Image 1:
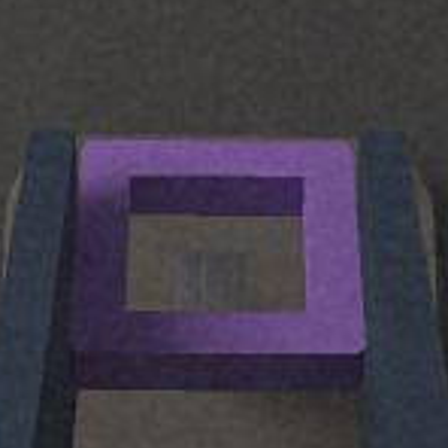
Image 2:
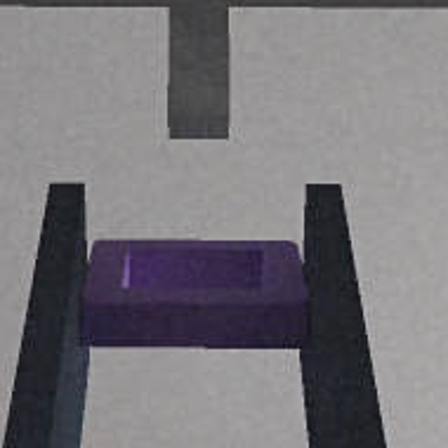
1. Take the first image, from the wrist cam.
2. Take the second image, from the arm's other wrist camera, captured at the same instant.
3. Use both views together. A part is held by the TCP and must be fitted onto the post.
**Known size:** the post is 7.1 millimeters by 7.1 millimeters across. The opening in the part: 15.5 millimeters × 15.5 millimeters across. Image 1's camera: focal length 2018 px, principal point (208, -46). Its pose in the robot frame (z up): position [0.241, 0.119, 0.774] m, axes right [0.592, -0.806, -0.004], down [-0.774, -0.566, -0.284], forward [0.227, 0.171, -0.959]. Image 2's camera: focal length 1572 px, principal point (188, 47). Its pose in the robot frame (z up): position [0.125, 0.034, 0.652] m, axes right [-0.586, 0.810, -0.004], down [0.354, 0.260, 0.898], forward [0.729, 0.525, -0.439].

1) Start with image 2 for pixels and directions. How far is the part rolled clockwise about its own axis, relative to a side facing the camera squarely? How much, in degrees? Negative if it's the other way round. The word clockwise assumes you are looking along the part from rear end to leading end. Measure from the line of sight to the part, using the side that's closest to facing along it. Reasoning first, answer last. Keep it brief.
Across its leading end, its midline runs from (86, 266) to (304, 269)
Square to the camera, that would run from (86, 266) to (304, 269)
So it's rolled about 0°
Answer: 0
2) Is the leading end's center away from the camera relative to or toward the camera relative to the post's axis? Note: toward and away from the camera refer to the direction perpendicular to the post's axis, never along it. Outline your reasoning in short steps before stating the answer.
Leading end at (195, 267), post at (198, 127)
Gap along the axis ≈ 17.5 mm
Pushed straight on, it lands at (195, 121)
Its miss has a component of 5.3 px toward the camera
Scale that way ≈ 3.41 px/mm
Offset = 5.3 / 3.41 = 1.6 mm
Answer: toward
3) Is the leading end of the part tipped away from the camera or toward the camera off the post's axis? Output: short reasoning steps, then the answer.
If it were straight, the part would be seen about 72° from end-on
It's seen about 106° from end-on
Its rear end leans 106 - 72 = 34° away from the camera, so its leading end points toward the camera
Answer: toward
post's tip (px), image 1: (212, 289)
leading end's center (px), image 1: (216, 281)
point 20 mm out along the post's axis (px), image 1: (212, 259)
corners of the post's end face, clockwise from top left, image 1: (176, 251), (250, 251), (250, 327), (175, 326)
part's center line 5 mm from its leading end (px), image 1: (217, 241)
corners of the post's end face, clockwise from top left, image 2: (167, 114), (229, 115), (228, 139), (168, 138)
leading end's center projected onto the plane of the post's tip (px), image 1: (216, 305)
